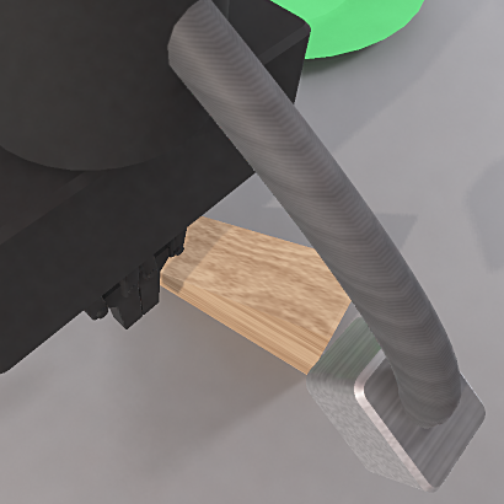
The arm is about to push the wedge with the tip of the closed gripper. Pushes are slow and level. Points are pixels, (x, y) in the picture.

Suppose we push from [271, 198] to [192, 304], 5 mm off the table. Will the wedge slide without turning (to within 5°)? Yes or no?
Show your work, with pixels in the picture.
In the picture, it goes mostly down.
The center of mass is at [258, 285]. Projected to the push's height, it's at [256, 295].
The push's line passes left of the center of mass.
Pushing down, left of the center of mass, turns it counterclockwise.
Answer: No
